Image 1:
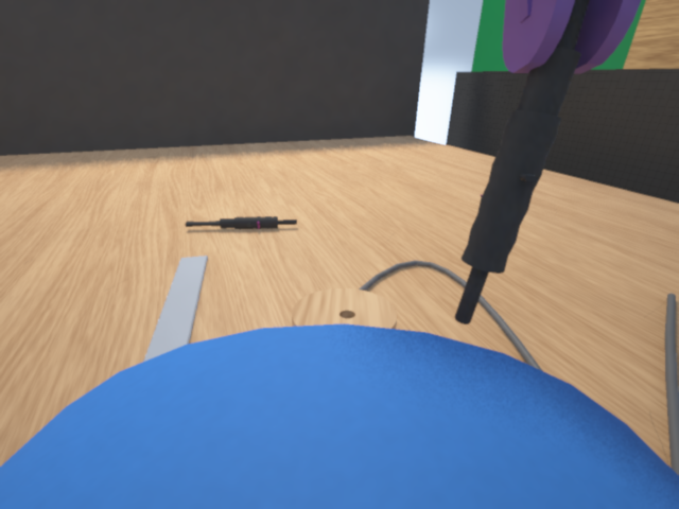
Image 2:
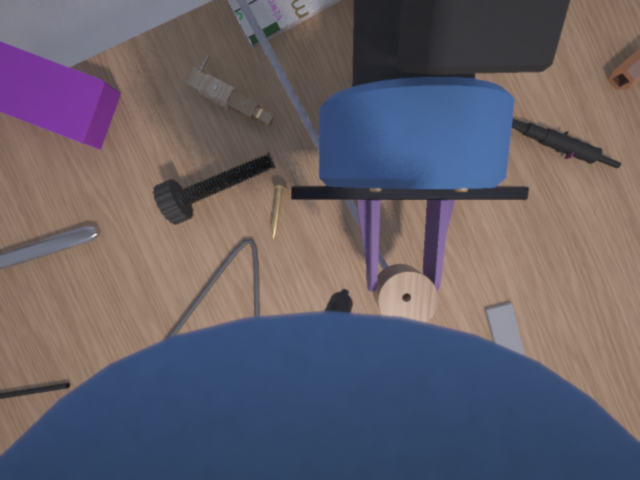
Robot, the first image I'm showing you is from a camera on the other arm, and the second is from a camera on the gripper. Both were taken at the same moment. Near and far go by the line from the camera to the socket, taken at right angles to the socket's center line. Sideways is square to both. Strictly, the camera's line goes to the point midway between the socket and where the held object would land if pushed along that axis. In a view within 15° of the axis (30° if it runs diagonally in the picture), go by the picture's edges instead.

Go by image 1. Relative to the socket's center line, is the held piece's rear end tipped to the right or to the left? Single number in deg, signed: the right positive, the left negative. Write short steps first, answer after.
Tip at (462, 320)
50 mm back along its center line: (543, 93)
If it were straight, that would be at (498, 89)
The difference has a component of 47.7 px to the right
At about 5.74 px/mm, that's 47.7 / 5.74 = 8.3 mm
Its rear end leans asin(8.3 / 50) = 10° that way, so its tip points to the left
Final answer: 10
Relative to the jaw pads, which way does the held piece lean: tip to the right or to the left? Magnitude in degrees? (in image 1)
Left, 10°
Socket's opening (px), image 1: (347, 314)
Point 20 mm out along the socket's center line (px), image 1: (349, 236)
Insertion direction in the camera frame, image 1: [-0.01, 0.94, 0.35]
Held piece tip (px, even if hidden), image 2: (344, 292)
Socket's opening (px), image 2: (406, 297)
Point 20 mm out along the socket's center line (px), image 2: (420, 313)
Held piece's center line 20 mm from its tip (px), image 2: (339, 307)
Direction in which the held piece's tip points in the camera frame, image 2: [0.18, -0.13, 0.98]
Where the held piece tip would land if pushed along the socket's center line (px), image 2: (344, 292)
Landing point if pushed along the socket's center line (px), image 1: (461, 322)
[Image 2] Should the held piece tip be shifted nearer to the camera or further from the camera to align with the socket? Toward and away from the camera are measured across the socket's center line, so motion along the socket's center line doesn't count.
Further
